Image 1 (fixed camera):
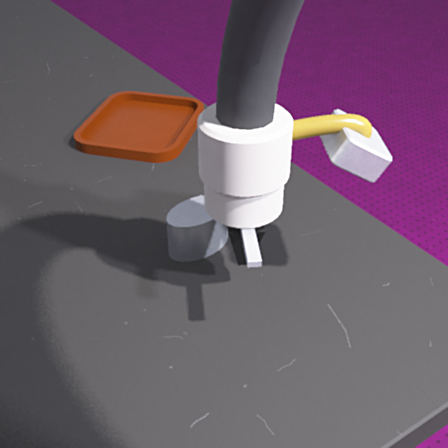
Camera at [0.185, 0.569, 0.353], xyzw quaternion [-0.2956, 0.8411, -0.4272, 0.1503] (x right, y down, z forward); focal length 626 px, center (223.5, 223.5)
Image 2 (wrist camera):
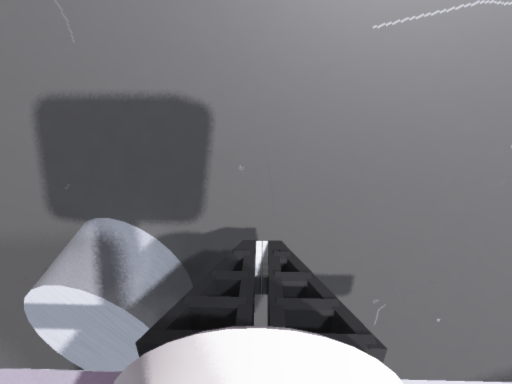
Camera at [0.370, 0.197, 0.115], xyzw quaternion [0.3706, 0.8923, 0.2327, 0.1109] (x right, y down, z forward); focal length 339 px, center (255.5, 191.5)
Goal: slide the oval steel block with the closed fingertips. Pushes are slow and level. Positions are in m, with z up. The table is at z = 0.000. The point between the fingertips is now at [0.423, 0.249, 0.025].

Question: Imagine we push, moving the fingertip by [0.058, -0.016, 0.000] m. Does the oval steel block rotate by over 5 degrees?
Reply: No.

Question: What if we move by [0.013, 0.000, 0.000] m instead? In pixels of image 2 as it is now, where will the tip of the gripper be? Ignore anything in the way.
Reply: [235, 269]

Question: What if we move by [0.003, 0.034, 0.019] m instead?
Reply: [328, 349]
